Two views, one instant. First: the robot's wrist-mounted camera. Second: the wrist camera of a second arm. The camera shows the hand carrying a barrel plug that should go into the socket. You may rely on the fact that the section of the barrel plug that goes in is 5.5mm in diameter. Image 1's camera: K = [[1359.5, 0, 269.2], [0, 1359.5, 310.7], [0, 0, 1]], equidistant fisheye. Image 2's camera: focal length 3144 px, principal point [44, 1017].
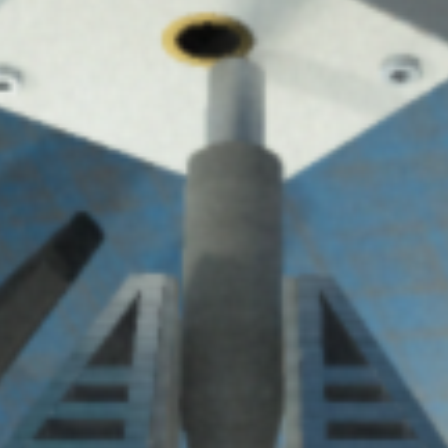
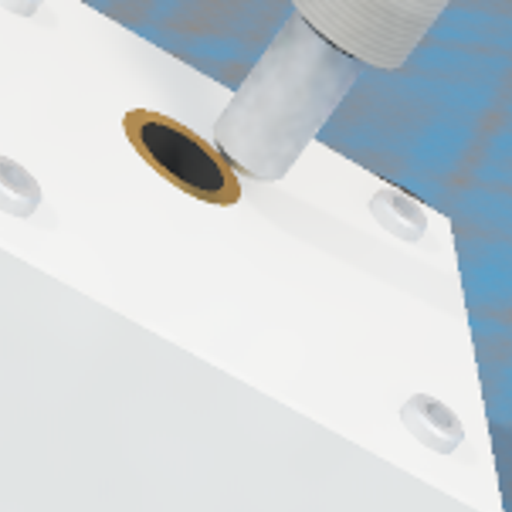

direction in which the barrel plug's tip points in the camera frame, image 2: [-0.53, 0.62, 0.58]
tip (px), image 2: [241, 160]
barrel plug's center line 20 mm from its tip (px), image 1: [233, 254]
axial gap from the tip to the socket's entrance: 1.8 mm

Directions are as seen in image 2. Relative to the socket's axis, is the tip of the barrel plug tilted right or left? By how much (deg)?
0°
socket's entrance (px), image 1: [207, 40]
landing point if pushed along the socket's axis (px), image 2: [226, 182]

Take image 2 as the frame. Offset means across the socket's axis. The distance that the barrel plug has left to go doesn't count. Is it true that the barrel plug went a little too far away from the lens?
Yes

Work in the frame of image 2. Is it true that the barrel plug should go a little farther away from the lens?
No
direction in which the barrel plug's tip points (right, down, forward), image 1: [0.00, -0.91, 0.41]
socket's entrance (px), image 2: [182, 157]
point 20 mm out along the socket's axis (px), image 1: [202, 226]
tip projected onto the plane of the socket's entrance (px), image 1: [236, 52]
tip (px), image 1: [236, 67]
